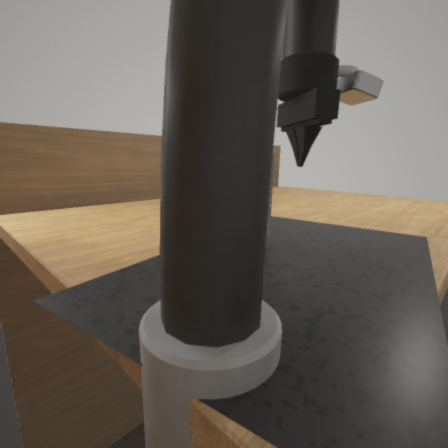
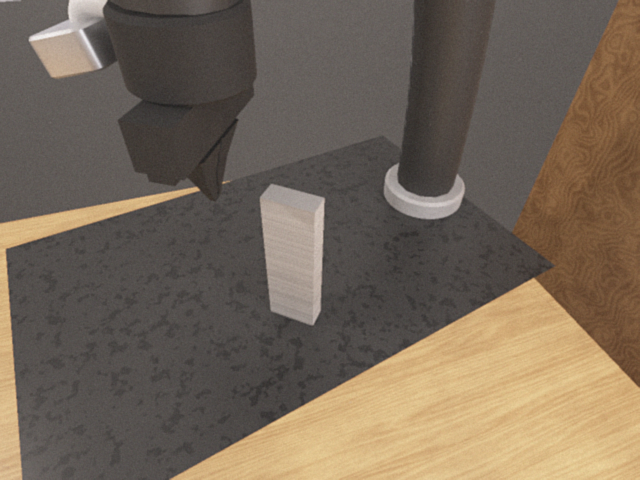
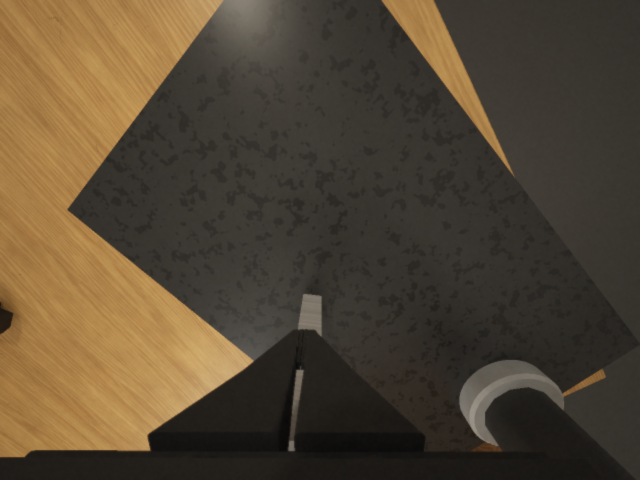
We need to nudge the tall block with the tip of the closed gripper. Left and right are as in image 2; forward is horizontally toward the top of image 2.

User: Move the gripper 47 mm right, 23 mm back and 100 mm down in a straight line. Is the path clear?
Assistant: No
